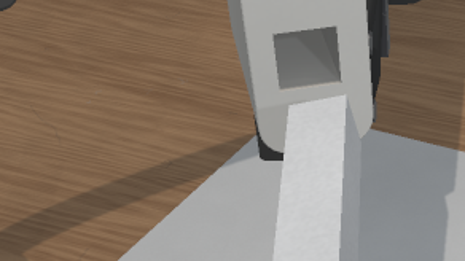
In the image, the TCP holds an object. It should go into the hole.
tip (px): x=325, y=124
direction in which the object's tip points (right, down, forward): [-0.05, -0.71, 0.70]
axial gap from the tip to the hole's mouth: 15 mm
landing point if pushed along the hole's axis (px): x=308, y=75
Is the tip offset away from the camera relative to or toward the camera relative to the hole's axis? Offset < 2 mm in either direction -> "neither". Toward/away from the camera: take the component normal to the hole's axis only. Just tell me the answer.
away
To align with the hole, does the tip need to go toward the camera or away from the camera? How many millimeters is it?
toward, 3 mm
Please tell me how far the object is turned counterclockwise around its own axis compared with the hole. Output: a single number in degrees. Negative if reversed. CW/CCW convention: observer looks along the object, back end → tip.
11
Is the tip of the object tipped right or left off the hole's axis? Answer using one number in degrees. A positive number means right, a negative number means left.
13
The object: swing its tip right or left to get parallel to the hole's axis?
left
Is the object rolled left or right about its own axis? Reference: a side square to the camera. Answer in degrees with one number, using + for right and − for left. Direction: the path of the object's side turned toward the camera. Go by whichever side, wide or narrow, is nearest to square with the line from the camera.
-19
